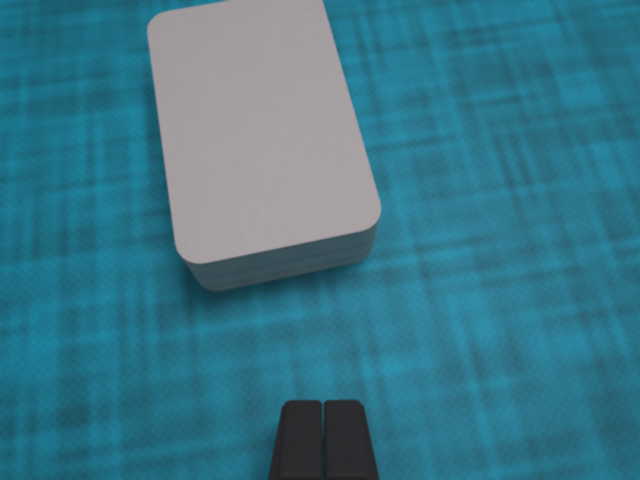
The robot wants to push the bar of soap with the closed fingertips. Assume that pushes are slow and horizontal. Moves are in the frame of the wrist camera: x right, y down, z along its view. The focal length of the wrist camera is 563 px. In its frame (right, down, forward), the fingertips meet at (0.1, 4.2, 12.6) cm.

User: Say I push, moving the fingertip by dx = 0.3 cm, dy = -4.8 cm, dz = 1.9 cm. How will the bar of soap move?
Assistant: It slides, and turns counterclockwise by about 5° (seen from above).

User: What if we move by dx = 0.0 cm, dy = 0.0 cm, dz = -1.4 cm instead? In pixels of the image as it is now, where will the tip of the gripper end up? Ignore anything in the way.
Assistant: (323, 450)

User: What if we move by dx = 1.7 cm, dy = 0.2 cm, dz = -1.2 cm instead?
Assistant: (407, 459)
